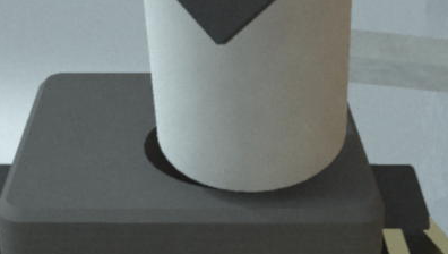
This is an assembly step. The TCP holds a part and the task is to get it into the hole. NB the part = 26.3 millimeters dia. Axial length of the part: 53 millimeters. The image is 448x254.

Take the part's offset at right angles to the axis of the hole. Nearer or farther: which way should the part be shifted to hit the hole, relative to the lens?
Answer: Farther

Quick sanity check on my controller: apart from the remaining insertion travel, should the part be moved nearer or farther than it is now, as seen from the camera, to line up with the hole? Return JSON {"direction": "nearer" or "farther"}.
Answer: {"direction": "farther"}

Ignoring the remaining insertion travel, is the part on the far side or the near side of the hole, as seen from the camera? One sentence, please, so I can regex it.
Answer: It is on the near side.

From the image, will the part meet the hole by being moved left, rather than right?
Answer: Yes

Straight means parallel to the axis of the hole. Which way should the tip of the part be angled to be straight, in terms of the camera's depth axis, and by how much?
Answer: Toward the camera, 15°

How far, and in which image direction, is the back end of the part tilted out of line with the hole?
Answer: 3° to the left

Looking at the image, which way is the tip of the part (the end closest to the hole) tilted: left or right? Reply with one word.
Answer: right
